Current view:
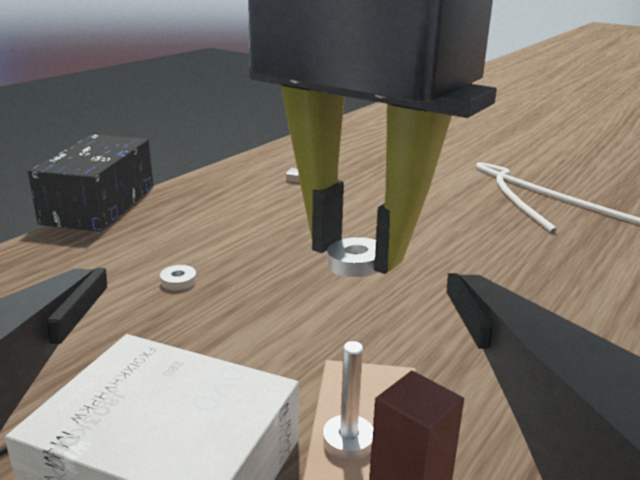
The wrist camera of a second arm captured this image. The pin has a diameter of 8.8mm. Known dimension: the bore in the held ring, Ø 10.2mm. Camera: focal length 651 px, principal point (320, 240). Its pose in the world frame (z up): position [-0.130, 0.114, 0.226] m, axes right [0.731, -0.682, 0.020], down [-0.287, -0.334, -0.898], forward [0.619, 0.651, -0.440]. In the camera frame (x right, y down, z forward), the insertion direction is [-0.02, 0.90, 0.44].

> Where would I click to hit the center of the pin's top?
(353, 346)
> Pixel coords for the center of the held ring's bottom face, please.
(356, 264)
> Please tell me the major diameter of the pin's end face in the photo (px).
17 px
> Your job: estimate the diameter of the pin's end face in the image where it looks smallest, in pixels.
10 px
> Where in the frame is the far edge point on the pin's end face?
(353, 341)
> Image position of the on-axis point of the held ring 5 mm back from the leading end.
(356, 253)
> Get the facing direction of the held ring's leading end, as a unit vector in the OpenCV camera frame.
[0.05, 0.91, 0.40]
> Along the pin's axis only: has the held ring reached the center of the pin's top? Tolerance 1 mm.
no
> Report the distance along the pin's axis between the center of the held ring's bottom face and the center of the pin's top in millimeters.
41 mm
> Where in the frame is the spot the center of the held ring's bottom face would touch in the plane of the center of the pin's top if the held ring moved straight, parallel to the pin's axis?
(352, 347)
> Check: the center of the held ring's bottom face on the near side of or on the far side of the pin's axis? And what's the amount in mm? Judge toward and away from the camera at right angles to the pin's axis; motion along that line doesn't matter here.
near side, 1 mm
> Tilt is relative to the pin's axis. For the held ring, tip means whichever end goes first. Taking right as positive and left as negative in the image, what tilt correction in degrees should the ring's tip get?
-4°
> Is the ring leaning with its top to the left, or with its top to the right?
Top to the left
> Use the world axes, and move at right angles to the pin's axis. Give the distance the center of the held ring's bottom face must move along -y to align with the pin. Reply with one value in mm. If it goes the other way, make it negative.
0
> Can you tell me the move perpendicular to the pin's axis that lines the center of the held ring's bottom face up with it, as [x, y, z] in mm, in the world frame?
[0.7, 0.2, 0.0]
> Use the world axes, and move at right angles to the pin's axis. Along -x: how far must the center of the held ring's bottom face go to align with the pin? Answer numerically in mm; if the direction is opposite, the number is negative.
-1
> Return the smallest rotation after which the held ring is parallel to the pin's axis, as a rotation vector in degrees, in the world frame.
[4, 1, 0]
